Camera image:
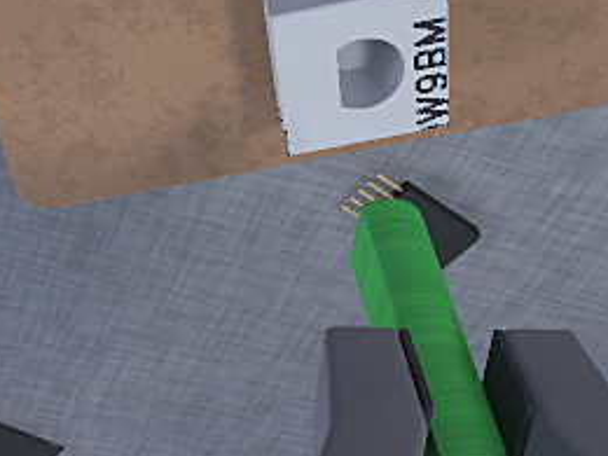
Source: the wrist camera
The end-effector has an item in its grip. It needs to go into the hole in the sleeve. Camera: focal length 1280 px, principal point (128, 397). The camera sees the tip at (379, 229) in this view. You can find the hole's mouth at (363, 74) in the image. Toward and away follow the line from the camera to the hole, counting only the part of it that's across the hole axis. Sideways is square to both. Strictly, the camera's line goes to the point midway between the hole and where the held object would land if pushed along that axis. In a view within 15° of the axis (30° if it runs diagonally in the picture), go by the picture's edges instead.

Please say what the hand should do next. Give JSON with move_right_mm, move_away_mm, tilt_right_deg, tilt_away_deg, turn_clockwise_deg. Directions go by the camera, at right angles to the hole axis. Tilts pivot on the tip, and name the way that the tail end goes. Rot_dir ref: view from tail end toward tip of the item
{"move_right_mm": 4.2, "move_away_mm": -0.8, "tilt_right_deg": -1, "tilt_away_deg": -4, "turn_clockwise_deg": -13}
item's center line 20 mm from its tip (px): (412, 334)
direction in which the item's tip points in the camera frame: [-0.10, -0.77, 0.63]
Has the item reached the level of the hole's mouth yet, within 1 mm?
no
